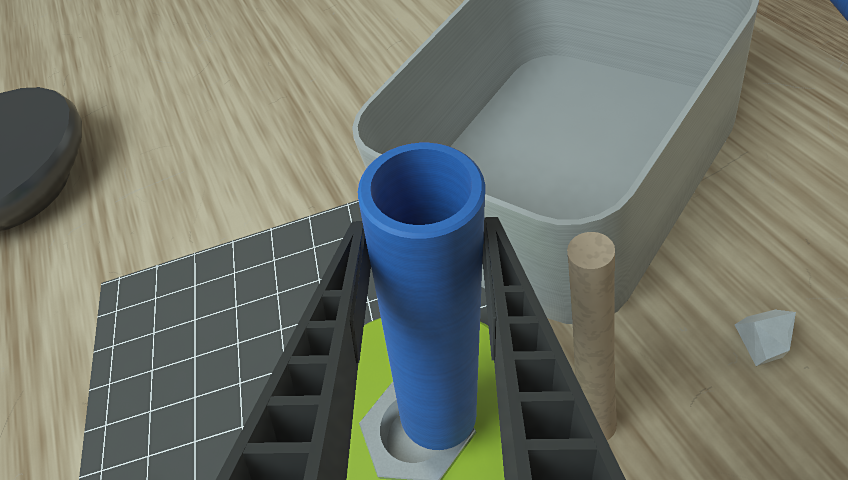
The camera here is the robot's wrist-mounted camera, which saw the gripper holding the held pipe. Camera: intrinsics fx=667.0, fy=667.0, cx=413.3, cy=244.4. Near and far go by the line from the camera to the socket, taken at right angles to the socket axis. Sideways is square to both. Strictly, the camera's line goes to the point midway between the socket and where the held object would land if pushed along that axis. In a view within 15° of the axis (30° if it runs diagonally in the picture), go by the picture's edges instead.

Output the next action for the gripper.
Tilt the held pipe's top 8° to the left and 5° away from the viewer, pivoting on its bottom. Shift the held pipe 10.0 mm to the left and 6.1 mm away from the viewer. Then slide it straight in.

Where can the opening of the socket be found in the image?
(415, 426)

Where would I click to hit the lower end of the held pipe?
(438, 412)

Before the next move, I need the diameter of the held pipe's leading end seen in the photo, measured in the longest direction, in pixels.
76 px

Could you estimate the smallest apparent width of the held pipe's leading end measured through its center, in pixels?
72 px

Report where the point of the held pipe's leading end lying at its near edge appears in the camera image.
(455, 446)

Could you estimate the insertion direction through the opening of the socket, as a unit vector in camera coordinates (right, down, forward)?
[0.22, 0.60, 0.77]

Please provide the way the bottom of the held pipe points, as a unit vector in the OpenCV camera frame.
[0.06, 0.60, 0.80]

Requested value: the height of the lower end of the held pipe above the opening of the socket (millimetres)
13.4 mm

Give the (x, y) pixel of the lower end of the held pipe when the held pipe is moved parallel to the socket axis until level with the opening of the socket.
(444, 426)

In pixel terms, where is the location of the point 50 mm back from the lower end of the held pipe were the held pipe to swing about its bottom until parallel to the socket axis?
(407, 348)
